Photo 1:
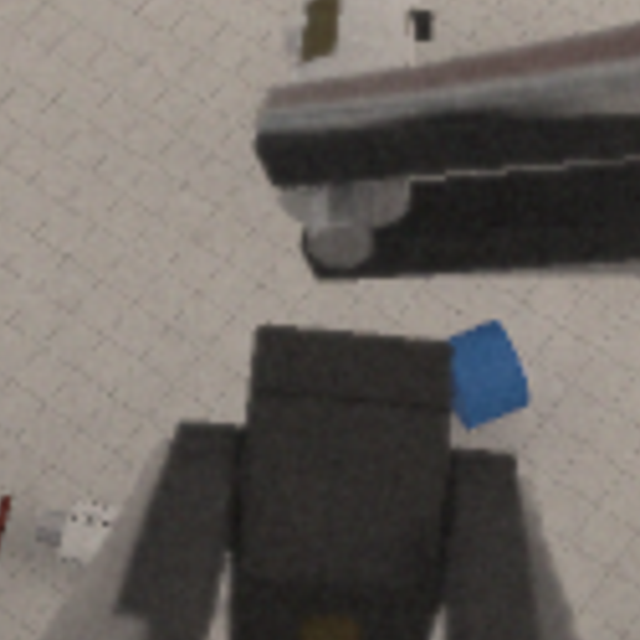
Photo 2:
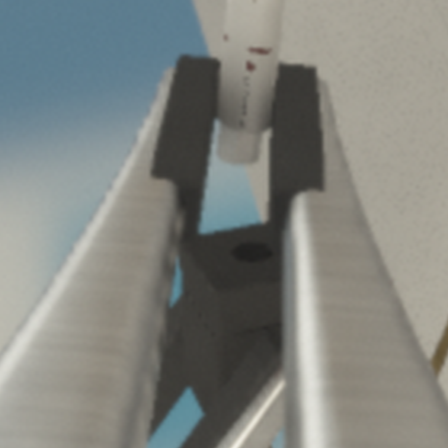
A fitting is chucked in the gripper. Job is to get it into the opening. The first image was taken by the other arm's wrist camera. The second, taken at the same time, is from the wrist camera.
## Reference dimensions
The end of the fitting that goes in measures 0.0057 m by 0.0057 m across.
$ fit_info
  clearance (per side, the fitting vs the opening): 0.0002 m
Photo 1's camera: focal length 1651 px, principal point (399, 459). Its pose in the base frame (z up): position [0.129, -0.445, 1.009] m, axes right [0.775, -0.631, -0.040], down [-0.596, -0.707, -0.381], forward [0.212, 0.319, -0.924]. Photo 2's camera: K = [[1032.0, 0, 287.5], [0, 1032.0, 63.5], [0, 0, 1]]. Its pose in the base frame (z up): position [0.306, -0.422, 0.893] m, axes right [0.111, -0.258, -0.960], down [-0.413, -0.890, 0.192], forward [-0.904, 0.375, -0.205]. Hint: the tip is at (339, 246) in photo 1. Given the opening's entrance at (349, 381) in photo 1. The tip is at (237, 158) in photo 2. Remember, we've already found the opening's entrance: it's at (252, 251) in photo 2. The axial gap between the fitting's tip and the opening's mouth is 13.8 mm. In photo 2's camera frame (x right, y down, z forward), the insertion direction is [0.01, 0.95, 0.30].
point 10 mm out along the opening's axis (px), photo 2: (251, 187)
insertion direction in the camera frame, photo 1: [-0.05, 0.88, -0.48]
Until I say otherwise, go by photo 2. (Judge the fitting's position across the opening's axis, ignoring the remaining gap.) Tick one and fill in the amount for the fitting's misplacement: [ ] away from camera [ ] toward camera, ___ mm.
Away from camera, 1.4 mm
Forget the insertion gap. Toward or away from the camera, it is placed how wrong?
Too far away from the camera
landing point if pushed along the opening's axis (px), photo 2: (240, 247)
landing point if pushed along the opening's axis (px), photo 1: (329, 372)
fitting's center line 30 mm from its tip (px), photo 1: (356, 39)
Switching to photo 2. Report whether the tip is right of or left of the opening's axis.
left
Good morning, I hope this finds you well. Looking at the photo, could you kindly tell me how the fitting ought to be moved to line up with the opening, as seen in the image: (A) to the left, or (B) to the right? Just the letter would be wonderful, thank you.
B
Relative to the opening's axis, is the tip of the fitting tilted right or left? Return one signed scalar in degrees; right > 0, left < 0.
-7.9
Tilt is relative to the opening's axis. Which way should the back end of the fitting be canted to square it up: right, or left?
It should be canted left.
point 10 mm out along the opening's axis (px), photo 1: (356, 289)
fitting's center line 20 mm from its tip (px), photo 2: (254, 18)
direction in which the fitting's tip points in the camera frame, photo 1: [-0.04, 0.80, -0.60]
